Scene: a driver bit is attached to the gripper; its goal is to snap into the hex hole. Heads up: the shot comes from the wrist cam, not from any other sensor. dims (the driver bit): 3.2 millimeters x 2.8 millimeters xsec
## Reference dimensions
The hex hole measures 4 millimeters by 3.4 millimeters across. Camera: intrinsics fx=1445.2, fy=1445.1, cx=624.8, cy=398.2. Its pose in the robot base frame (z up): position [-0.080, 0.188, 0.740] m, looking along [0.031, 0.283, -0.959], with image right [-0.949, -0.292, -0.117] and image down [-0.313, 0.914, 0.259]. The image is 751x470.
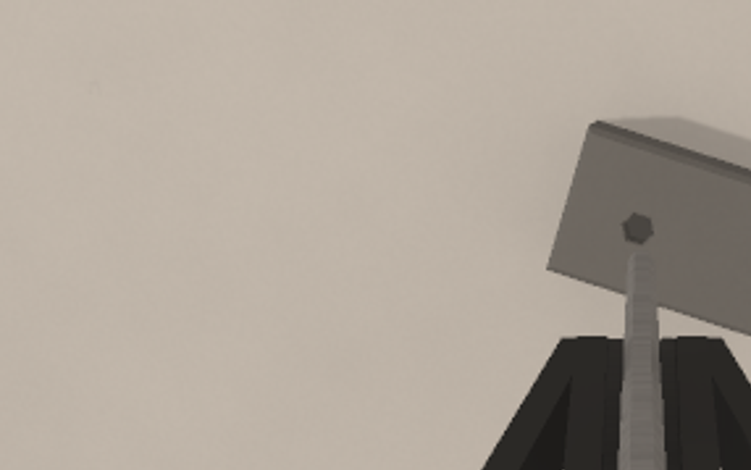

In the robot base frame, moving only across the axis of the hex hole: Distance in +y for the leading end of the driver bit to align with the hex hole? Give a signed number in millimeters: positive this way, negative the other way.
-0.6
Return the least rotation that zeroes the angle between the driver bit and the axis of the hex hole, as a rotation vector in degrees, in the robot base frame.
[0, 6, 0]
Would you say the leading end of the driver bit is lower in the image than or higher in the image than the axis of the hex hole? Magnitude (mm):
Lower, 1.3 mm
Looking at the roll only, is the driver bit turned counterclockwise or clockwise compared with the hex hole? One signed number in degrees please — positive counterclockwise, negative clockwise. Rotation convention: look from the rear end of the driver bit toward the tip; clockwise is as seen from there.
17.3
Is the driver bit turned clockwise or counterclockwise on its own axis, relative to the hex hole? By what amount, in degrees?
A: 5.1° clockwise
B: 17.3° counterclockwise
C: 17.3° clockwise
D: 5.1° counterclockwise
B
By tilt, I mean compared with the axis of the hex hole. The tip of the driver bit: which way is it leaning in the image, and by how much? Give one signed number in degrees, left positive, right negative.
6.1°
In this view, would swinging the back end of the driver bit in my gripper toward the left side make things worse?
No
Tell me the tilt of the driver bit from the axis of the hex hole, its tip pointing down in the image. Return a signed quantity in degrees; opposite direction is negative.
-1.6
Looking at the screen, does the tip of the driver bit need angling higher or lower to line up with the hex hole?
Lower
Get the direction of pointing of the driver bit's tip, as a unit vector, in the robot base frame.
[0.11, 0.01, -0.99]
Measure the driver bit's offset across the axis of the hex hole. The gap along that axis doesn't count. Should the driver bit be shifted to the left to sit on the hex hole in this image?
Yes
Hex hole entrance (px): (638, 229)
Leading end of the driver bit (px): (641, 261)
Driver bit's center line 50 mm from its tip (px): (641, 383)
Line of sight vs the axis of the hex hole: 10.5°
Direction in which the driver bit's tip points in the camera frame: [0.01, -0.29, 0.96]
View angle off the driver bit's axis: 11.3°
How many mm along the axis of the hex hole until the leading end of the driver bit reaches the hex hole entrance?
Hard to tell from nearly end-on: roughly 7 to 27 mm. A side view would help.
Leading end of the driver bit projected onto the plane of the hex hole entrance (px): (655, 240)
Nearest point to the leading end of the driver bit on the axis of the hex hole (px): (623, 250)
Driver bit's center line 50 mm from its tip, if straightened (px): (576, 365)
